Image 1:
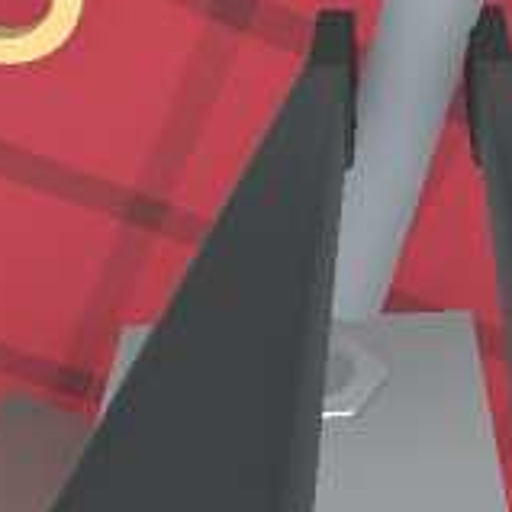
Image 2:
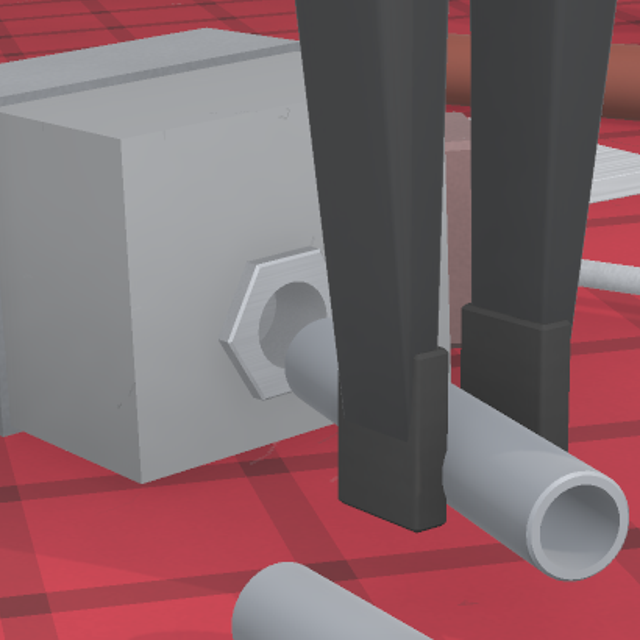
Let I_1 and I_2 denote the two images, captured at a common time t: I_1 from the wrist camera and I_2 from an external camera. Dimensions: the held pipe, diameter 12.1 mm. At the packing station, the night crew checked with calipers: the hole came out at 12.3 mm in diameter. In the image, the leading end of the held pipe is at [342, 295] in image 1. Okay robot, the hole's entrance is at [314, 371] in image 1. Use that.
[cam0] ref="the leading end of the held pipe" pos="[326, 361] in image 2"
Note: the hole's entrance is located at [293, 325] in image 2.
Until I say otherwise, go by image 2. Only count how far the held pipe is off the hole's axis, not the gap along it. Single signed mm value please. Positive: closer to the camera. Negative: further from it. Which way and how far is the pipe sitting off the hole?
3.8

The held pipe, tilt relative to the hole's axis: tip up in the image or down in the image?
up

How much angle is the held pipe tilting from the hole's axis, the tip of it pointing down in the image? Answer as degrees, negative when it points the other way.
-7

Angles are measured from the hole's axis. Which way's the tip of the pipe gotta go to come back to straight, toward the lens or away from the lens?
Toward

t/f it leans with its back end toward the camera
true

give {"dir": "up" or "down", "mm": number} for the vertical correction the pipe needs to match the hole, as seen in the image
{"dir": "up", "mm": 3.3}

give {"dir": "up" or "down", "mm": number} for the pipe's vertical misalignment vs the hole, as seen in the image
{"dir": "down", "mm": 3.3}

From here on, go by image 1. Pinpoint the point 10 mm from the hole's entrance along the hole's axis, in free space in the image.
[309, 316]

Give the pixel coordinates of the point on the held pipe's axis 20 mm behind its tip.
[378, 177]

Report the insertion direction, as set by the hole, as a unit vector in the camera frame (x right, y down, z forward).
[0.04, 0.88, 0.48]

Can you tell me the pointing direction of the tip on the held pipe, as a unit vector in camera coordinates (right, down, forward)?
[-0.26, 0.85, 0.46]

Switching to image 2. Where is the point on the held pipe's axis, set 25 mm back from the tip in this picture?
[411, 417]

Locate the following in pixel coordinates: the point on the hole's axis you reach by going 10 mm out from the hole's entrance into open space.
[341, 340]

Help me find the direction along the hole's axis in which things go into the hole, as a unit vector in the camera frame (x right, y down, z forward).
[-0.56, -0.15, 0.81]

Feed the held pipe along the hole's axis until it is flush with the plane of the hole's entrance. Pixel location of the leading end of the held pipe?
[266, 342]

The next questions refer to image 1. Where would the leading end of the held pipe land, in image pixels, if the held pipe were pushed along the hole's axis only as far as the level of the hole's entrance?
[346, 364]
